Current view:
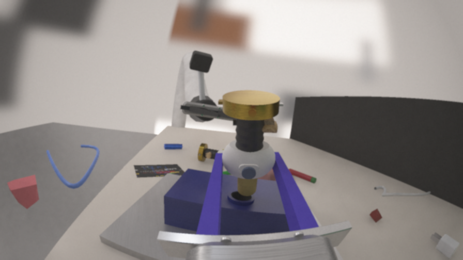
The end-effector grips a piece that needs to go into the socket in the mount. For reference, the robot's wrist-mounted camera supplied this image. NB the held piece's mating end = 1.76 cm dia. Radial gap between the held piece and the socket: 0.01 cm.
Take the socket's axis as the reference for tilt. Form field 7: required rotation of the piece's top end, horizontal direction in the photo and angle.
Right, 5°
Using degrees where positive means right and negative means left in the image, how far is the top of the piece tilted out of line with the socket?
-5°
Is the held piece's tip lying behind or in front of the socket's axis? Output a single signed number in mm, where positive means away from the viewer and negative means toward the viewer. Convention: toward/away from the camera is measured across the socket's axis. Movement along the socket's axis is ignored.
+5.1
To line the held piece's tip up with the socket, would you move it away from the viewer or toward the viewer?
Toward
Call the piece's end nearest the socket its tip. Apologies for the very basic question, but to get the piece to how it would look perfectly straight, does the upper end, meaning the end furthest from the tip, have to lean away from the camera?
Yes
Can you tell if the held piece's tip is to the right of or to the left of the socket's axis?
Right
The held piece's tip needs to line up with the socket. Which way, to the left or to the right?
Left
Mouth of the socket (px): (241, 195)
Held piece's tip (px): (246, 189)
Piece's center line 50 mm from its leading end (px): (249, 142)
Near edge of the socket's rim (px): (240, 200)
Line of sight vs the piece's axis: 46°
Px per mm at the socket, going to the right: 1.1
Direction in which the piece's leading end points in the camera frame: [0.02, 0.89, 0.45]
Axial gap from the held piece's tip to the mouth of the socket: 4.9 mm
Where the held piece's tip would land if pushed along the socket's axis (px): (245, 194)
